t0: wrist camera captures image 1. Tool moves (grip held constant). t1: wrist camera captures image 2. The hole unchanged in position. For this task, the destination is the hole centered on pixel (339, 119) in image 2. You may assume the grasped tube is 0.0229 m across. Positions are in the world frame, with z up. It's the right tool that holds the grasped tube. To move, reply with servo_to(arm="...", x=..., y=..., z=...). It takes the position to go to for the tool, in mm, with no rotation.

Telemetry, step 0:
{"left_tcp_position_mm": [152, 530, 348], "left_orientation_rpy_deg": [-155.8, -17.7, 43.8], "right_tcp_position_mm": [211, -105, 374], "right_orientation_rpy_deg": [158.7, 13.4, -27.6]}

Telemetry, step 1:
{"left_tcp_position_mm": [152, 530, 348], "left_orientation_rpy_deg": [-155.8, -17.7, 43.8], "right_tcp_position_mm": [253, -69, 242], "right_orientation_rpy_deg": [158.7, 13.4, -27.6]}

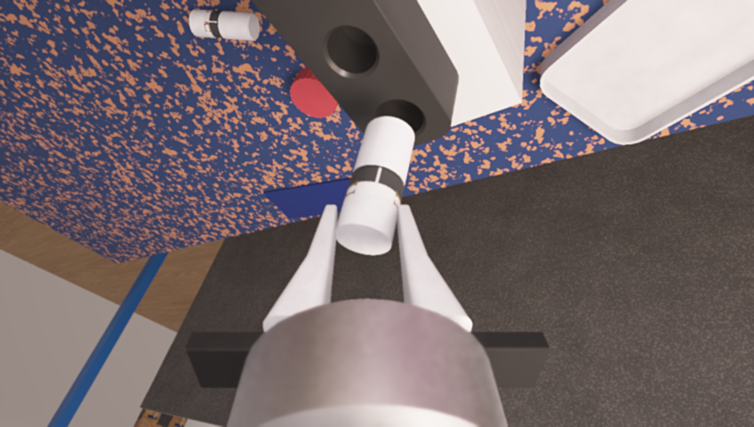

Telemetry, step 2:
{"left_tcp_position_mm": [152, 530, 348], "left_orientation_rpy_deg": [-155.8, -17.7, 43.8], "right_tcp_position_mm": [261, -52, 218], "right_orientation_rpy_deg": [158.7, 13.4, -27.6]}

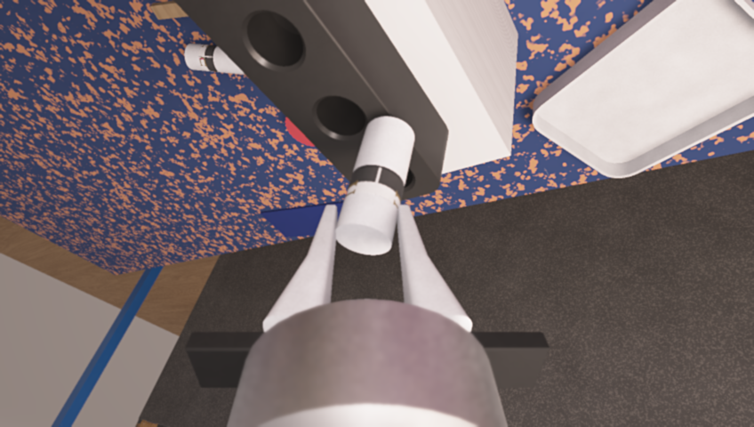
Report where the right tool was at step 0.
[211, -105, 374]
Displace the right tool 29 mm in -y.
servo_to(arm="right", x=261, y=-81, z=218)
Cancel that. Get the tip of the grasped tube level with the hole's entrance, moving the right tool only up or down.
servo_to(arm="right", x=261, y=-52, z=216)
